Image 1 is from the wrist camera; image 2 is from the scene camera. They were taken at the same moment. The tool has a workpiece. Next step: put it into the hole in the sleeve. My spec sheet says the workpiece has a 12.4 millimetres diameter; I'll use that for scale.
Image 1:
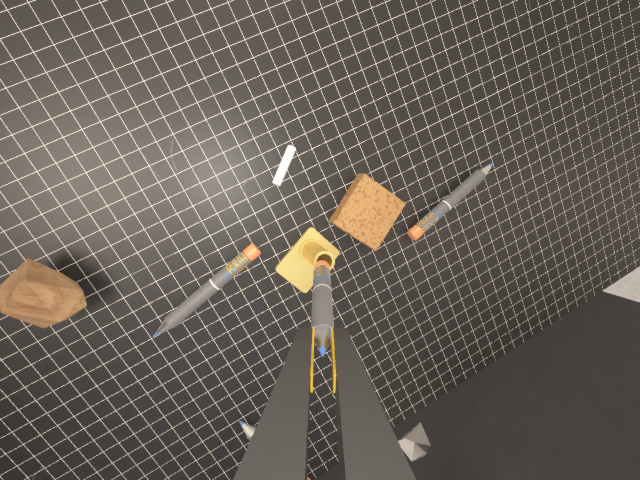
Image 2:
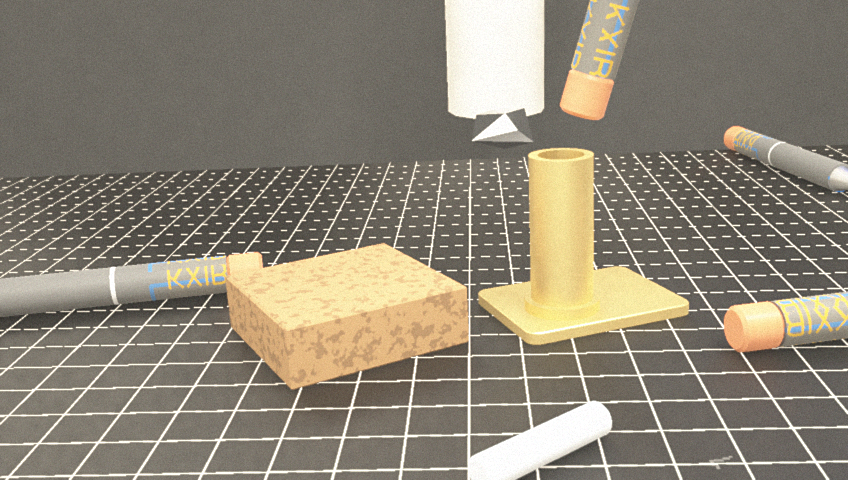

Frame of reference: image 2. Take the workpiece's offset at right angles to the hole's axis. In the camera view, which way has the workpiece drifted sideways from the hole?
To the right

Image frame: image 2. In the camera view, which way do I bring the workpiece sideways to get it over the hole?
To the left

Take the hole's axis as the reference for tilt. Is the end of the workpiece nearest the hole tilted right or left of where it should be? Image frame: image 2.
left

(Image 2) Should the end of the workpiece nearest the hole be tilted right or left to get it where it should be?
right
